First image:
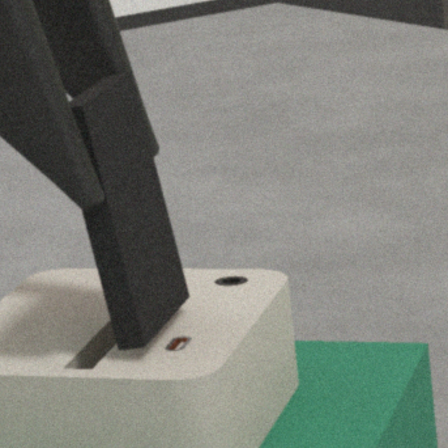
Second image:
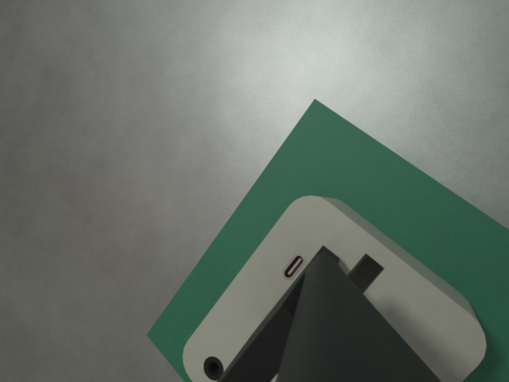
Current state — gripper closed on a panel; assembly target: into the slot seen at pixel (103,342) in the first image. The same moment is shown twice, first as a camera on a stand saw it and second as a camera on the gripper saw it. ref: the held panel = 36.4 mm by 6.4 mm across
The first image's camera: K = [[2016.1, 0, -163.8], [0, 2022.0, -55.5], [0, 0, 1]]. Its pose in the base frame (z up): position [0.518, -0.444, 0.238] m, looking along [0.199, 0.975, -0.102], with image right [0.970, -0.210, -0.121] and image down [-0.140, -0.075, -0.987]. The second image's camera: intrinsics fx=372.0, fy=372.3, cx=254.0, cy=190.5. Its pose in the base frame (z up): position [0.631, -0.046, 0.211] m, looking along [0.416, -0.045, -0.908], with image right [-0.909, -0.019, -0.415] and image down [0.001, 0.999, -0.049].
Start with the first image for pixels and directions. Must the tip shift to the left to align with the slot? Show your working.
Tip at (155, 323), slot at (103, 342)
Gap along the axis ≈ 2.8 mm
Pushed straight in, it lands at (156, 335)
Its miss has a component of 54.3 px to the right
Scale that way ≈ 4.43 px/mm
Offset = 54.3 / 4.43 = 12.3 mm
So: Yes
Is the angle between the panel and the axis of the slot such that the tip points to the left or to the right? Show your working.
Tip at (155, 323)
50 mm back along its center line: (100, 111)
If it were straight, that would be at (132, 107)
The difference has a component of 32.4 px to the left
At about 4.46 px/mm, that's 32.4 / 4.46 = 7.3 mm
Its rear end leans asin(7.3 / 50) = 8° that way, so its tip points to the right
So: Right
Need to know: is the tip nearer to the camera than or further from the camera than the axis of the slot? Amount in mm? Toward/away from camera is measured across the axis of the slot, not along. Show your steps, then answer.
The first image: tip at (155, 323), slot at (103, 342)
The second image: tip at (296, 295), slot at (336, 305)
Let g be the gap along the axis, d the offset away from the first image's camera, and s the offset to the right in the first image
s ≈ 12.3 mm
In the first image it looks 3.1 mm out along the axis: 0.95 g + 0.3 d = 3.1
In the second image it looks 6.6 mm out along the axis: 0.31 g + 0.89 d + 0.34 s = 6.6
Solving: g = 2.7 mm, d = 1.8 mm
So: Further, 1.8 mm
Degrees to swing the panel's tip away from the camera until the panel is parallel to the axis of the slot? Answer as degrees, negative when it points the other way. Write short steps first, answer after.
If it were straight, the panel would be seen about 73° from end-on
It's seen about 76° from end-on
Its rear end leans 76 - 73 = 3° further from the camera, so its tip points nearer to the camera
So: +3
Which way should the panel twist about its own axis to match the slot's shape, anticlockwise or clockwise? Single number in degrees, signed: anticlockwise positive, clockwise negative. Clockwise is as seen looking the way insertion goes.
0
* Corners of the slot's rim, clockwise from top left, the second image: (365, 253), (384, 268), (309, 356), (292, 340)
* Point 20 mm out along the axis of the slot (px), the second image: (320, 323)
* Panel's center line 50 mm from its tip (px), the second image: (243, 379)
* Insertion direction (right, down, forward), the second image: [0.42, 0.05, 0.91]
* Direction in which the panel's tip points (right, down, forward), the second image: [0.30, -0.04, 0.95]
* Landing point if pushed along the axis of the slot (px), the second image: (298, 293)
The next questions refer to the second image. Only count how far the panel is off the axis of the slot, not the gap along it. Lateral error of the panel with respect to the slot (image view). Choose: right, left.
Left
